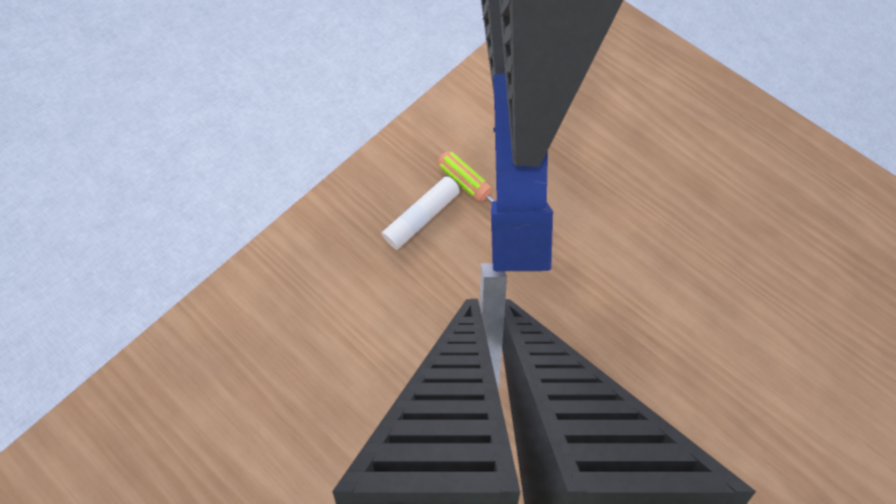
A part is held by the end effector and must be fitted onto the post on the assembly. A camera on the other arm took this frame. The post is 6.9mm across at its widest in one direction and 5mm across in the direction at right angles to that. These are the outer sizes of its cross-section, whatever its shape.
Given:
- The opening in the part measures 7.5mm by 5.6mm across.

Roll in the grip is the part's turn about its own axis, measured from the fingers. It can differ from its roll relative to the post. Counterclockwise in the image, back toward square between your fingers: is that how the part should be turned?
Yes
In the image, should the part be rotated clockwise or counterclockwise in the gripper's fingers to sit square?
counterclockwise
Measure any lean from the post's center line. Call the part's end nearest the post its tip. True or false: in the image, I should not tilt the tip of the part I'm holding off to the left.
False
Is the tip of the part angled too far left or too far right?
Too far right
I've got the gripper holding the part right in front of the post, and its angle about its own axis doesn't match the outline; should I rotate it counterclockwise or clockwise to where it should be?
Rotate it 8° counterclockwise.
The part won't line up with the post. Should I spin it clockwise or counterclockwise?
Spin it 8° counterclockwise.
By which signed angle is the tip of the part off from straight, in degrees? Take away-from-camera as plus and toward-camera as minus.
-2°
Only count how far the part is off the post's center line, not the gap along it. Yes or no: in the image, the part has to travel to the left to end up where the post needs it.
Yes
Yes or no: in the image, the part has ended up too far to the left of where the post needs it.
No
